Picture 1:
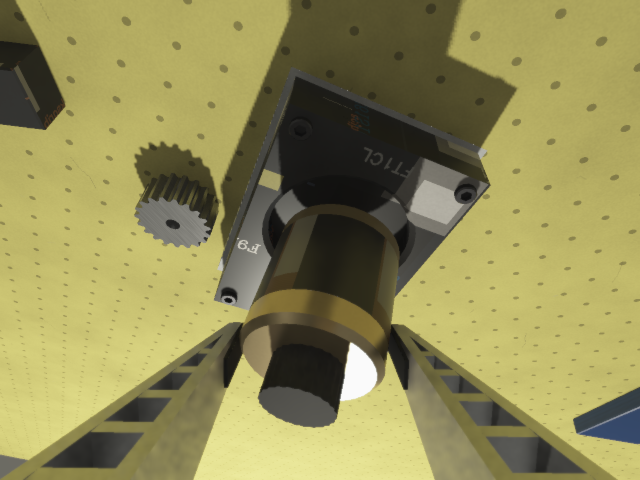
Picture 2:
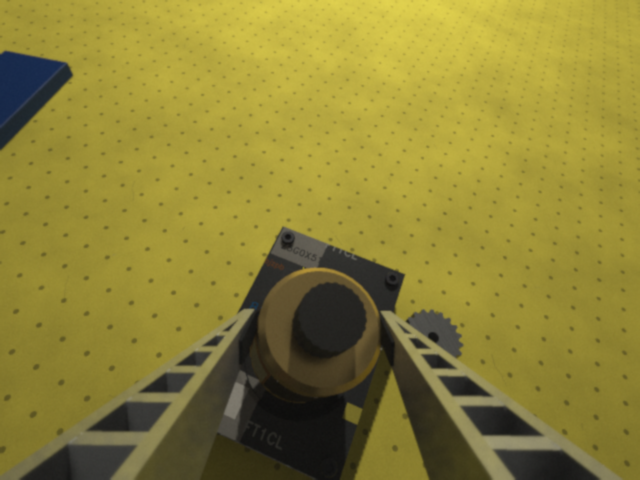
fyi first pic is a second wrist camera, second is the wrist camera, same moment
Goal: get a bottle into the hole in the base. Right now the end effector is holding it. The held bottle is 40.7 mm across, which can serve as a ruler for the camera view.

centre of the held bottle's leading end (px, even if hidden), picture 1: [340, 247]
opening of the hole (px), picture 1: [338, 238]
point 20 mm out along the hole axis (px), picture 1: [336, 281]
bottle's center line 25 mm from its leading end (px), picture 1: [325, 303]
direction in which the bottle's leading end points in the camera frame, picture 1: [0.22, -0.67, 0.71]
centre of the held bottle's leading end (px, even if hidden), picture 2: [298, 350]
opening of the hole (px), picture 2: [300, 352]
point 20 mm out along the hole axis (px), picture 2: [301, 344]
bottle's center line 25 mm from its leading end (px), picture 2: [310, 339]
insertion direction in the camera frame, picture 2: [-0.06, 0.44, 0.90]
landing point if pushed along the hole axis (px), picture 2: [298, 352]
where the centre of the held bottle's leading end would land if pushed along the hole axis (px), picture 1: [340, 238]
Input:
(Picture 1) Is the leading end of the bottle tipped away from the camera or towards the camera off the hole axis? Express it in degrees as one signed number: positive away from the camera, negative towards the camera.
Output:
-0.5
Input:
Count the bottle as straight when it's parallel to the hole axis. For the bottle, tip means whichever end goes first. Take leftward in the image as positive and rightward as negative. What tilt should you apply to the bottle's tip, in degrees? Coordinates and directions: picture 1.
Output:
9.5°
